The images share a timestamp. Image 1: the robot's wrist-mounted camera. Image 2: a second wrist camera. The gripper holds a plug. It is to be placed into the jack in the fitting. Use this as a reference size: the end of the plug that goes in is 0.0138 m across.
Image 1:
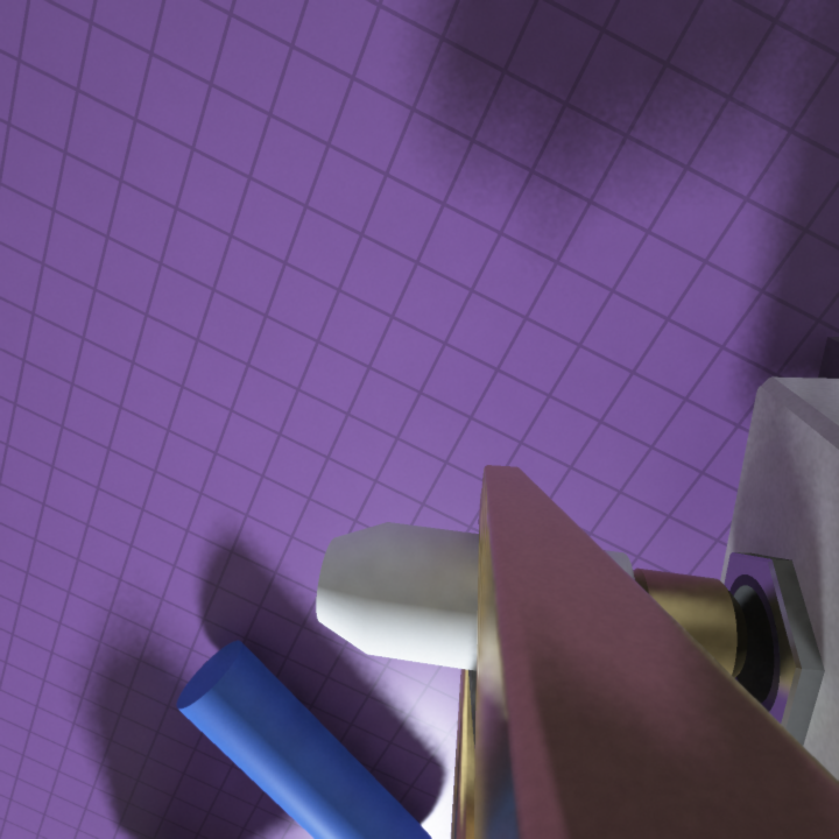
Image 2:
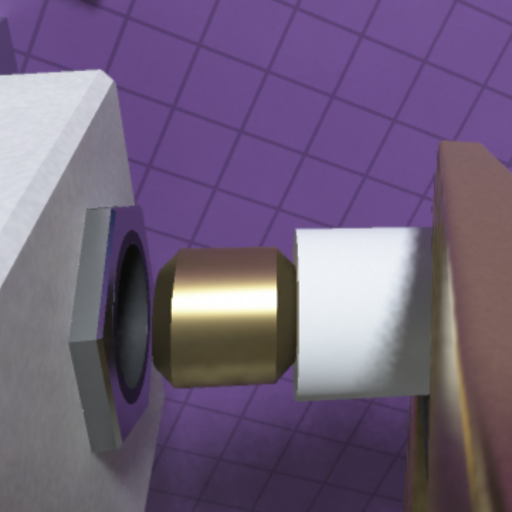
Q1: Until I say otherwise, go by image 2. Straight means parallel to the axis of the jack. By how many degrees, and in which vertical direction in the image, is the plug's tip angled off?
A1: 4° up

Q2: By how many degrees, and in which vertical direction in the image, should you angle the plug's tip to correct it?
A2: 4° down

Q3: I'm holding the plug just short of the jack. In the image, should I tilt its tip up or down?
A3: Down

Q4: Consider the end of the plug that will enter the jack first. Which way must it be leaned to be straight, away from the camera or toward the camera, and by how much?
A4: Away from the camera, 3°
